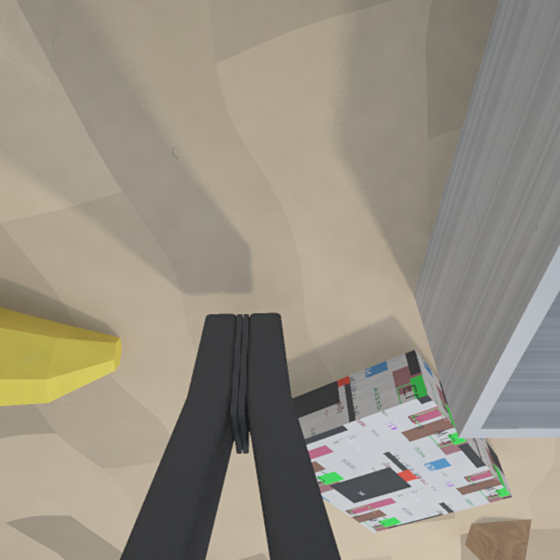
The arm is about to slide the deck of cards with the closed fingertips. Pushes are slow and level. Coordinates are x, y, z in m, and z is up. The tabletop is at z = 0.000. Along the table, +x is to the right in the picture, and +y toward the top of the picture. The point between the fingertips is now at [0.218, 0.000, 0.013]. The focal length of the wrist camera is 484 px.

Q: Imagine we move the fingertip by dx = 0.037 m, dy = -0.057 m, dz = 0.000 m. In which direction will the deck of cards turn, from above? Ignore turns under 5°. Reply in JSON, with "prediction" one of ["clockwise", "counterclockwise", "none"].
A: {"prediction": "none"}
